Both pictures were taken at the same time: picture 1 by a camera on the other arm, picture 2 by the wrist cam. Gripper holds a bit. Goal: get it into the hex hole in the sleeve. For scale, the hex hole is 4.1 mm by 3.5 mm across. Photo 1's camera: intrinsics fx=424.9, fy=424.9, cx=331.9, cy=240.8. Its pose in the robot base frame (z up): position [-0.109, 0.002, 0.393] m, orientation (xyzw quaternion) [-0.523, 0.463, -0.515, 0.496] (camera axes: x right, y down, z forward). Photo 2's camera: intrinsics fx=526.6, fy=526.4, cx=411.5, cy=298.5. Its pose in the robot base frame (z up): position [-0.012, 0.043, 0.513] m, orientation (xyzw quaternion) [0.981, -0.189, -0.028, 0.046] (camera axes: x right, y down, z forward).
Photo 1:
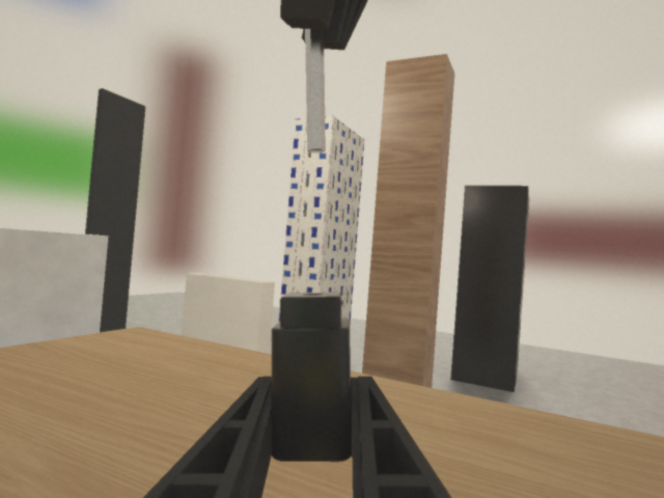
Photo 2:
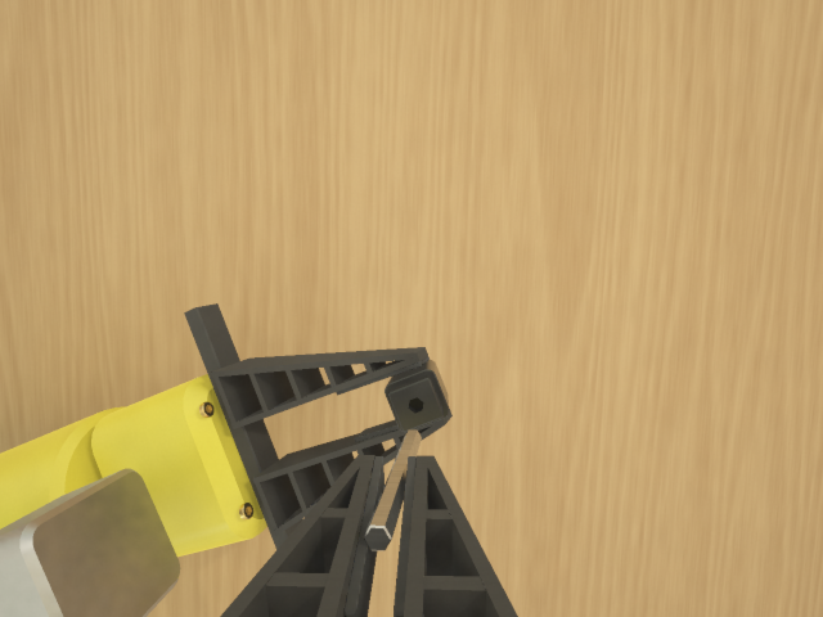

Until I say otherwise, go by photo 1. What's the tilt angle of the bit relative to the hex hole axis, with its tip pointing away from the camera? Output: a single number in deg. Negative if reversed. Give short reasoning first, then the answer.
If it were straight, the bit would be seen about 105° from end-on
It's seen about 102° from end-on
Its back end leans 105 - 102 = 3° toward the camera, so its tip points away from the camera
Answer: 3
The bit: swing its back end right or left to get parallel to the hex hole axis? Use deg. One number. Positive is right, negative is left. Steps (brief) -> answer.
Tip at [316, 151]
20 mm back along its center line: [314, 45]
If it were straight, that would be at [315, 48]
The difference has a component of 0.8 px left
At about 5.28 px/mm, that's 0.8 / 5.28 = 0.2 mm
Its back end leans asin(0.2 / 20) = 1° that way, so its tip points right
Answer: 1
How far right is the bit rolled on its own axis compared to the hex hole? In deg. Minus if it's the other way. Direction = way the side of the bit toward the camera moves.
-21
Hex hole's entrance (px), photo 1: [312, 294]
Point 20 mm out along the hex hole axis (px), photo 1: [311, 187]
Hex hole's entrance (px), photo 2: [416, 405]
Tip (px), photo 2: [413, 437]
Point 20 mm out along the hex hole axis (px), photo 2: [412, 425]
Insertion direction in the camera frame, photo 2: [0.05, -0.01, 1.00]
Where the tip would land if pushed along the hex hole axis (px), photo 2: [418, 408]
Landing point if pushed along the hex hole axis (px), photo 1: [317, 294]
